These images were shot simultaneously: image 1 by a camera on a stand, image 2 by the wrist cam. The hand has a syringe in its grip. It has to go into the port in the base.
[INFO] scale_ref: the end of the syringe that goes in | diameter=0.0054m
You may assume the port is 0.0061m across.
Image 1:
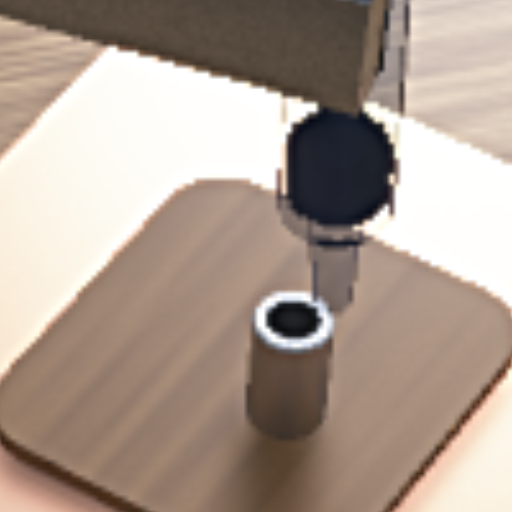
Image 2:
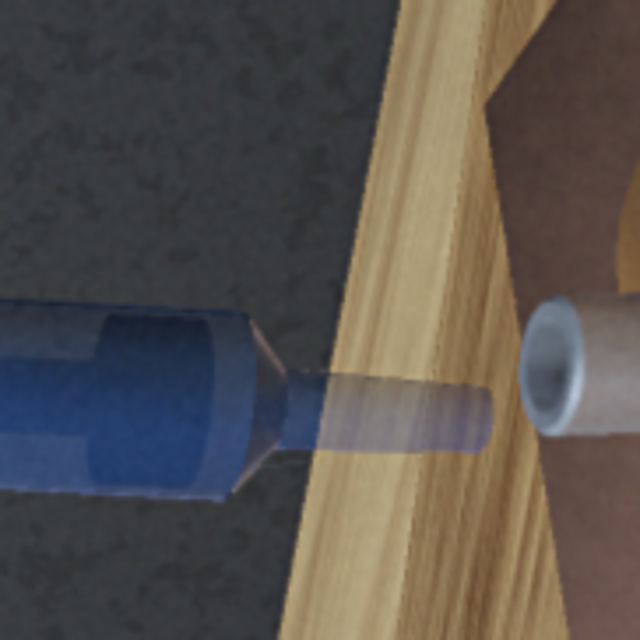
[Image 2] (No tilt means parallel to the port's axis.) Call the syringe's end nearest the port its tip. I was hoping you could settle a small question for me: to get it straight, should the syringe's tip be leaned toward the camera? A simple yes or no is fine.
No
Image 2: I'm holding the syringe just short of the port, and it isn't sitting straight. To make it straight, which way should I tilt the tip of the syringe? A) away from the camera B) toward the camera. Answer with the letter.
A
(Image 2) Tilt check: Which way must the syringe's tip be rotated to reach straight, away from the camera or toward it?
The tip must be rotated 4° away from the camera.
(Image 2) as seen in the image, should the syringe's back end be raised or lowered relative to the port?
it should be lowered.
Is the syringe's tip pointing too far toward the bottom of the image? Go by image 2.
Yes
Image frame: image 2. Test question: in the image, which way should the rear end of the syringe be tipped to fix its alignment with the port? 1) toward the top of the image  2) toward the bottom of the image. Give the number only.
2
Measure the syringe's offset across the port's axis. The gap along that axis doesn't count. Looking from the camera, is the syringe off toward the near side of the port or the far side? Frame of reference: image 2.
Far side
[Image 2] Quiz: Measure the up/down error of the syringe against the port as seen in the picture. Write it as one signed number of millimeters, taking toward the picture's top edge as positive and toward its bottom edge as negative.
-3.3 mm
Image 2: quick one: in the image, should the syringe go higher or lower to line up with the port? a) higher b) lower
a
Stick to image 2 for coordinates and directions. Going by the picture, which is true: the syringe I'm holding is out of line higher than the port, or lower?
lower
